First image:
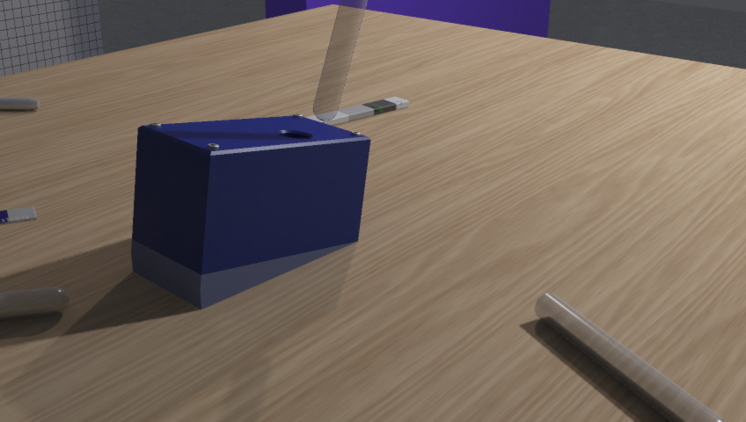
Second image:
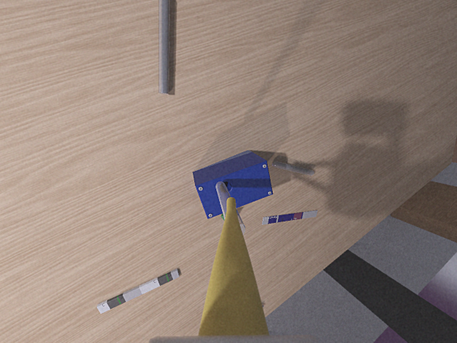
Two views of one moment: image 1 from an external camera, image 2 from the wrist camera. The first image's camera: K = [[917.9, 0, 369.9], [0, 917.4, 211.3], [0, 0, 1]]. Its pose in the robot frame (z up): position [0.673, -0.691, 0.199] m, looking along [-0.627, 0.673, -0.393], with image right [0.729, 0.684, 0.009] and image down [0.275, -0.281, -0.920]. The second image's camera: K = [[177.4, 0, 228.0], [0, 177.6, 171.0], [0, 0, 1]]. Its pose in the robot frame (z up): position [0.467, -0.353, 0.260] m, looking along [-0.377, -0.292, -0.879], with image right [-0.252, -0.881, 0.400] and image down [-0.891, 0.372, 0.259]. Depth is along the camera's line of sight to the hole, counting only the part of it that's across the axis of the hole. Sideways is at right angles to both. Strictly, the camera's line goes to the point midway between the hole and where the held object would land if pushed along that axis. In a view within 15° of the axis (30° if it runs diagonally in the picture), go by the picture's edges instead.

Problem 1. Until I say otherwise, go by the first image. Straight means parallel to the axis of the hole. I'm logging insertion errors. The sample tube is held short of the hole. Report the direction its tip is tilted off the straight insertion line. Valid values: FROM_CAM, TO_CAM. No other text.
FROM_CAM
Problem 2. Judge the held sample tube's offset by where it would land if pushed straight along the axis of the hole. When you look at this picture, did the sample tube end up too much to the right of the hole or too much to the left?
right
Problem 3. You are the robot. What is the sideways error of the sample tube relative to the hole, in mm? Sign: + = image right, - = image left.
+12.5 mm
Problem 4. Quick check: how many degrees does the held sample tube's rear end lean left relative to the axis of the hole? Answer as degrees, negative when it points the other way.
-8
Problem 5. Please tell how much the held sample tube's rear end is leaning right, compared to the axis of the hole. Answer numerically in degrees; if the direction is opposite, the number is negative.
8
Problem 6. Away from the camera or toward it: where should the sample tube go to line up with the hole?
Away from it
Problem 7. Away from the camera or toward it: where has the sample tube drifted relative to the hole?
Toward it
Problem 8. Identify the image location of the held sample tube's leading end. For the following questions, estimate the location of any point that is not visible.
[322, 120]
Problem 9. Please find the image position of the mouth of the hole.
[294, 134]
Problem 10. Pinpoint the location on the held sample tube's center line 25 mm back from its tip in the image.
[335, 69]
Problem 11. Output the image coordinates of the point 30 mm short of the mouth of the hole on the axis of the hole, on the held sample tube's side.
[300, 71]
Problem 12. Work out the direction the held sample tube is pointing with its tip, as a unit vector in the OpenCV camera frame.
[-0.27, 0.91, 0.31]
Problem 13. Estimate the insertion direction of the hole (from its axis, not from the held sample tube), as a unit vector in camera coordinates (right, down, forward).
[-0.12, 0.95, 0.28]
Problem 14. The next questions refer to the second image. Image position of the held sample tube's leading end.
[220, 185]
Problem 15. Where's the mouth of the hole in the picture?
[226, 187]
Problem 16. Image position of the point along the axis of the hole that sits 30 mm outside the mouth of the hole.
[232, 197]
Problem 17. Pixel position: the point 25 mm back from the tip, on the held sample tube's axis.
[222, 191]
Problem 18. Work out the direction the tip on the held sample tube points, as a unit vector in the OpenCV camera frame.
[-0.15, -0.21, 0.97]
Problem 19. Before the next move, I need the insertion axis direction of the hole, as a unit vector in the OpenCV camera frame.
[-0.25, -0.32, 0.92]
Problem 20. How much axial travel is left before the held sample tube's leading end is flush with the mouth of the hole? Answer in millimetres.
8.7 mm
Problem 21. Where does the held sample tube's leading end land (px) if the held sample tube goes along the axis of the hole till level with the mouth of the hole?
[218, 182]
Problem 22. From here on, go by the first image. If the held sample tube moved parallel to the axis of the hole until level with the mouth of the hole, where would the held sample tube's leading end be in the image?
[320, 138]
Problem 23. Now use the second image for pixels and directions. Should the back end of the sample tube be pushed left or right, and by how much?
Right, 2°
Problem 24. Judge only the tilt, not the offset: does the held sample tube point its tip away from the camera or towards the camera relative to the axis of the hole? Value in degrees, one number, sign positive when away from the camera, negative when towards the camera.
9
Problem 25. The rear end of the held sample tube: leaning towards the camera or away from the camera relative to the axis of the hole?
Towards
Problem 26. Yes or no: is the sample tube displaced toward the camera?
Yes
